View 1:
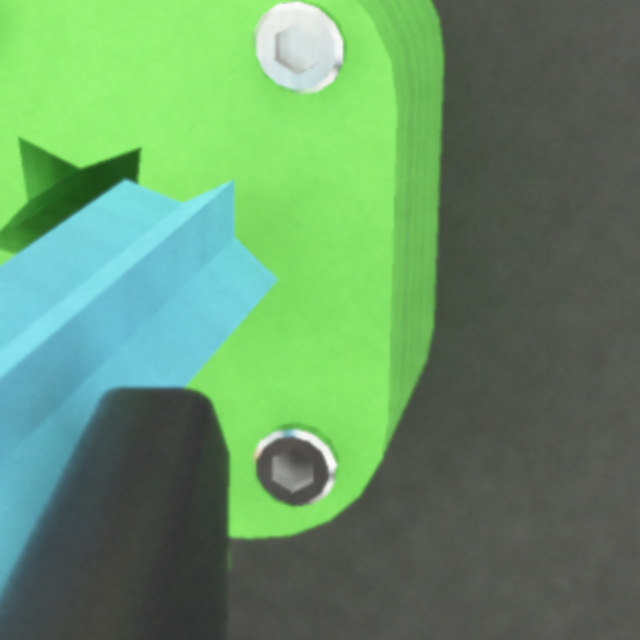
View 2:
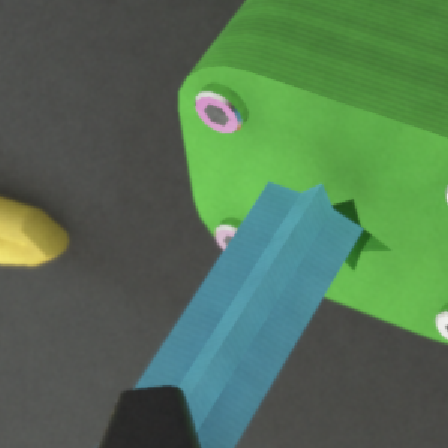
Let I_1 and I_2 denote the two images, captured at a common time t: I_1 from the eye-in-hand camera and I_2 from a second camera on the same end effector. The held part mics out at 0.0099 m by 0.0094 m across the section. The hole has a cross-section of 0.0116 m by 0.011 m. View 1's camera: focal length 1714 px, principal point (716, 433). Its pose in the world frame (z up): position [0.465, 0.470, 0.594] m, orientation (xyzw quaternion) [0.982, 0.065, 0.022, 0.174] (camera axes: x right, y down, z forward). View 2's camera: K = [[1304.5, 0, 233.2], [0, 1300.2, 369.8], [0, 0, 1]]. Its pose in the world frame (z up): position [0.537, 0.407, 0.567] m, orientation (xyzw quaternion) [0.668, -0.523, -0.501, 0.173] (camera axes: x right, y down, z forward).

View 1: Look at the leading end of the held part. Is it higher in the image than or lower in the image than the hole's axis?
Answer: Lower
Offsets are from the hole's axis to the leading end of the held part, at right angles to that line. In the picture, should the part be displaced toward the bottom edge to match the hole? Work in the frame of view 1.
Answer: No
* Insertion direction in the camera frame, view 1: [-0.02, -0.35, 0.94]
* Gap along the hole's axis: 4.6 mm
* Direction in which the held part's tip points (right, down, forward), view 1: [0.00, -0.36, 0.93]
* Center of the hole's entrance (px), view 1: (82, 223)
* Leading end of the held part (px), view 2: (313, 214)
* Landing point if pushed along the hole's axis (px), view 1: (208, 233)
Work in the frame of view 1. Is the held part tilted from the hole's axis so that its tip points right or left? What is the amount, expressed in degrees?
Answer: 1° right
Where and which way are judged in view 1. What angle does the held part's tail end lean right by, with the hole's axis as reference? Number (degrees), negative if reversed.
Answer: -1
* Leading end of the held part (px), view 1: (188, 252)
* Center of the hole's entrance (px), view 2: (336, 230)
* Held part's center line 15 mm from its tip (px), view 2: (238, 335)
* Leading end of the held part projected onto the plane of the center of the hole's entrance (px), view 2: (335, 181)
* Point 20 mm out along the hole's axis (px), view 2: (239, 381)
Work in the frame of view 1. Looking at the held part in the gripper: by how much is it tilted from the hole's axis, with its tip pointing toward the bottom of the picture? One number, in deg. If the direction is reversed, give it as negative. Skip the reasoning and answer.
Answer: -1
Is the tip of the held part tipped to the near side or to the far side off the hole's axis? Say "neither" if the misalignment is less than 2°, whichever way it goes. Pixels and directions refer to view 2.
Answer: neither
